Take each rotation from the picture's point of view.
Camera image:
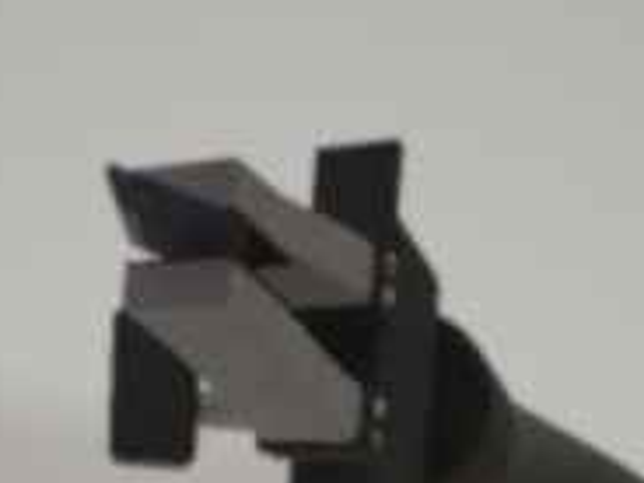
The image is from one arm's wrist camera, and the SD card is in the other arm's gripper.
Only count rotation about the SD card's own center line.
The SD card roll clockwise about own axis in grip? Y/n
Yes
